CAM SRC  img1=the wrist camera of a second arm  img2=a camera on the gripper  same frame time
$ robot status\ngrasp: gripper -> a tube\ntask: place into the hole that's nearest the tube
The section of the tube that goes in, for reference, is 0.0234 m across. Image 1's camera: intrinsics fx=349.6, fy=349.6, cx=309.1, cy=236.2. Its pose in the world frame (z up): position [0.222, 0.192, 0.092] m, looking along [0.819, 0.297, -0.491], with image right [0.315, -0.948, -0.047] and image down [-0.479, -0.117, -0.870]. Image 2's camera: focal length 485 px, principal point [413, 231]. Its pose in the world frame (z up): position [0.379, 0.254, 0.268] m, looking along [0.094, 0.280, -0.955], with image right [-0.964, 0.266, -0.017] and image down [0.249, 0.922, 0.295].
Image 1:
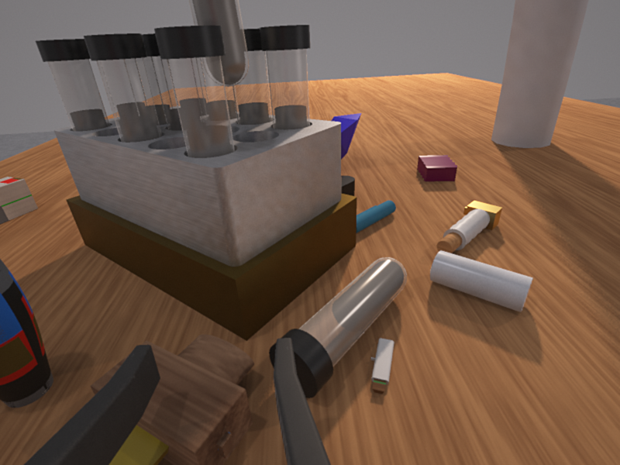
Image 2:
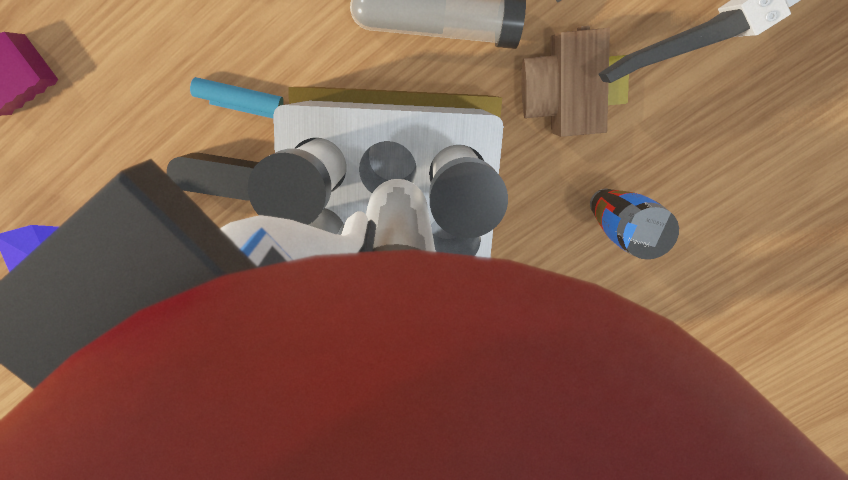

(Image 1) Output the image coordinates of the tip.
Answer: [231, 85]
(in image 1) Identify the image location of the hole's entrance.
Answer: [255, 136]
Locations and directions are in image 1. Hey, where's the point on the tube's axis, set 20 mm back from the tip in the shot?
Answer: [222, 43]
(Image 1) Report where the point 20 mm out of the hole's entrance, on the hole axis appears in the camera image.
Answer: [251, 99]
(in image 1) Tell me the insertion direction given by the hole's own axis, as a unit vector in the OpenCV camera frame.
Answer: [0.05, 0.87, 0.49]
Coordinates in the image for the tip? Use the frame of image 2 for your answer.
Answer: [398, 200]
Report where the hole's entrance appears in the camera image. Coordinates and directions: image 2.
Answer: [387, 170]
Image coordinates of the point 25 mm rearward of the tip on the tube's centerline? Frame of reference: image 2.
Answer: [397, 219]
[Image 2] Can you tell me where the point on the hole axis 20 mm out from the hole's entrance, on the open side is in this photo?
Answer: [384, 178]
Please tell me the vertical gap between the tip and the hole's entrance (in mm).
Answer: 27 mm
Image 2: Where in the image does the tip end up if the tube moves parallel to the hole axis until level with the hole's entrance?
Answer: [400, 187]
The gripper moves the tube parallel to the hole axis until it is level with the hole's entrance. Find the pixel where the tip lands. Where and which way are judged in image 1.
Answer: [238, 137]
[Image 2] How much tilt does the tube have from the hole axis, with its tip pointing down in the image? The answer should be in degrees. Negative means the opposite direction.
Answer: -3
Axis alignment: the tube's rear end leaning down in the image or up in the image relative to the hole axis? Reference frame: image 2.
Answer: Down
